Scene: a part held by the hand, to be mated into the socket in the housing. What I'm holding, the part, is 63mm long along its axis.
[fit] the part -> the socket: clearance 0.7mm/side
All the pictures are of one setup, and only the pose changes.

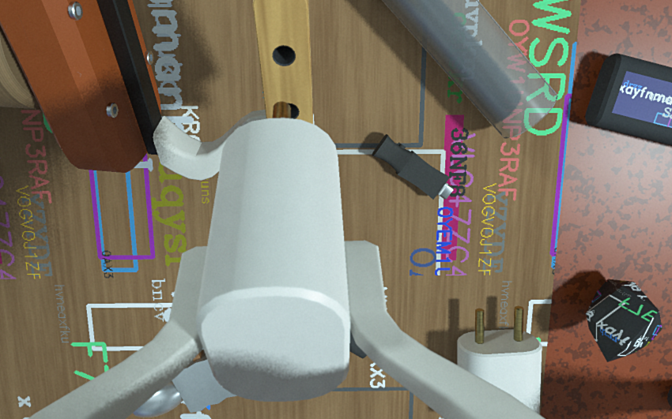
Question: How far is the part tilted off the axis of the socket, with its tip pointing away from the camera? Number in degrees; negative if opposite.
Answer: 0
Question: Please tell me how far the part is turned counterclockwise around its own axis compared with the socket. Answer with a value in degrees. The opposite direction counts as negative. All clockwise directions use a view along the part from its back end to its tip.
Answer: 0
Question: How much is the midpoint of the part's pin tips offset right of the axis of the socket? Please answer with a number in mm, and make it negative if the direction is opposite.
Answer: 0
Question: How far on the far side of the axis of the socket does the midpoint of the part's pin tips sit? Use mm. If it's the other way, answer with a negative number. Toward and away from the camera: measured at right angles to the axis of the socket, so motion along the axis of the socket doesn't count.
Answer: 0
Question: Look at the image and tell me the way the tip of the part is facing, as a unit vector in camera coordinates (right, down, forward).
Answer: [-0.04, -0.72, 0.69]

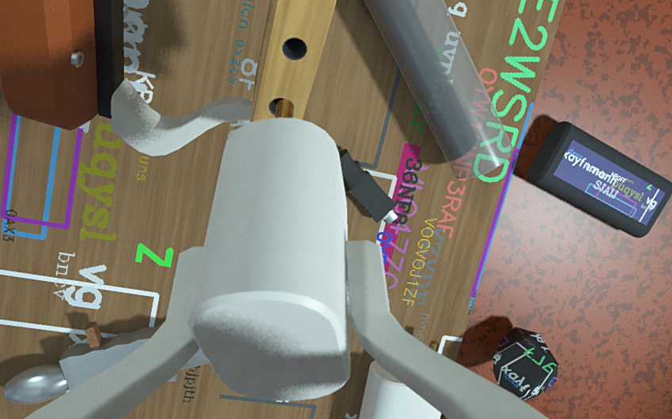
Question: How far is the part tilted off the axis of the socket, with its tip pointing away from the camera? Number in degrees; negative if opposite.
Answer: -1
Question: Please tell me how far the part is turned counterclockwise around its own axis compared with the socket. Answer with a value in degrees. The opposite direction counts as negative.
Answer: 23
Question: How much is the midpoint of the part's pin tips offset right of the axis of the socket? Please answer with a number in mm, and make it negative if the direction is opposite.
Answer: 2
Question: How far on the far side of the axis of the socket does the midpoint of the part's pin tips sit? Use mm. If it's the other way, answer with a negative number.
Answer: 5
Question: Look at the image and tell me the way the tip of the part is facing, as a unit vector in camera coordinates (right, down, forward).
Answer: [0.00, -0.74, 0.68]
